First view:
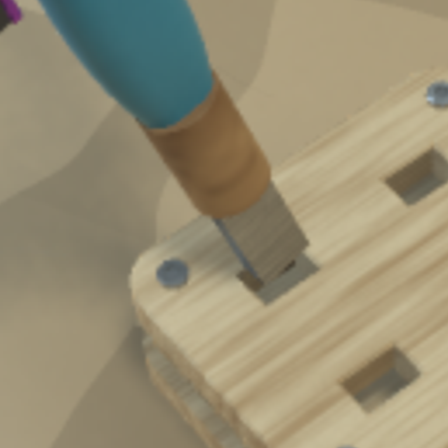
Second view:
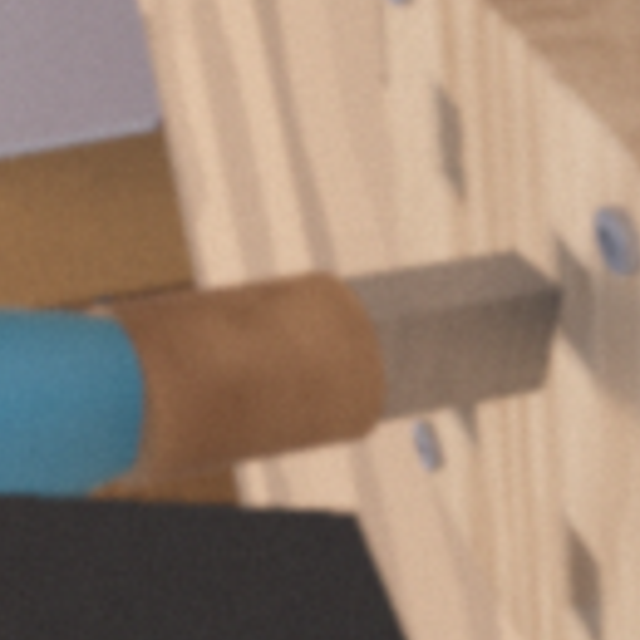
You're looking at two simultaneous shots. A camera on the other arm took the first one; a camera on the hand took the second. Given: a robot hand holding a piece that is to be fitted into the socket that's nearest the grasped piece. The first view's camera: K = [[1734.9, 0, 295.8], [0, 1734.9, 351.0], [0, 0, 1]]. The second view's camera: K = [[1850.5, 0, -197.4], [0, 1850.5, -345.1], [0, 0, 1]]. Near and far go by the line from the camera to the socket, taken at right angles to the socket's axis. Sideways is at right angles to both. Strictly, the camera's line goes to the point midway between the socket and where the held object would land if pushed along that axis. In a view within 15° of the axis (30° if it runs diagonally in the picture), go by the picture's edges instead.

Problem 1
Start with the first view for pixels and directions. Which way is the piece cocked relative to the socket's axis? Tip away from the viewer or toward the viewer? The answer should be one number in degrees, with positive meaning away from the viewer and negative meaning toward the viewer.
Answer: -5
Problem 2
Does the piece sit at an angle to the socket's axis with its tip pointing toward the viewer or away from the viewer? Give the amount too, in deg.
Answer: toward, 5 degrees
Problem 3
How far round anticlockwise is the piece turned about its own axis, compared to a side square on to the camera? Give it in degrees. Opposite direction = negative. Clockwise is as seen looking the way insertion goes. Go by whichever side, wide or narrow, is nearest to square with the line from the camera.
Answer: +12
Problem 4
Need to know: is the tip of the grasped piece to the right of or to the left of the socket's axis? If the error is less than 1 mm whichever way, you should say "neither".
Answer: neither
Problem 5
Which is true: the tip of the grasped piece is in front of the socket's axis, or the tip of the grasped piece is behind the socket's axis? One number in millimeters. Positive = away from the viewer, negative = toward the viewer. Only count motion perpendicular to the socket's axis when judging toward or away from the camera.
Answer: +0.4
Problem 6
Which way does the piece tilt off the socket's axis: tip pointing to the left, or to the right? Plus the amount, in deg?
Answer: right, 19 degrees
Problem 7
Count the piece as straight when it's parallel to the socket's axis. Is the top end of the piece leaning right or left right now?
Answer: Left
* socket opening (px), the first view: (279, 271)
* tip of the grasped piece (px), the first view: (277, 256)
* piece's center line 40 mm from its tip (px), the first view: (135, 33)
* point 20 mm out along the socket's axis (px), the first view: (272, 172)
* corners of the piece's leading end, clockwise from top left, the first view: (244, 268), (290, 227), (311, 245), (265, 286)
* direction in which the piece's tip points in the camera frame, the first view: [0.36, 0.53, 0.77]
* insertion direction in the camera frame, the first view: [0.03, 0.51, 0.86]
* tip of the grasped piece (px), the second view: (532, 318)
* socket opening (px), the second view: (570, 305)
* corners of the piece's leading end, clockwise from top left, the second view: (518, 247), (565, 286), (546, 390), (500, 348)
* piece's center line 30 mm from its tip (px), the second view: (112, 395)
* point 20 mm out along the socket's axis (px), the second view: (263, 363)
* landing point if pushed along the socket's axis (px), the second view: (572, 311)
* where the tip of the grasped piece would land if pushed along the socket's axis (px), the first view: (278, 269)
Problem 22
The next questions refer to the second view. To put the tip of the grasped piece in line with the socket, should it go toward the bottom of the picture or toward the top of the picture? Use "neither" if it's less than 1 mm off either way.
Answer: neither
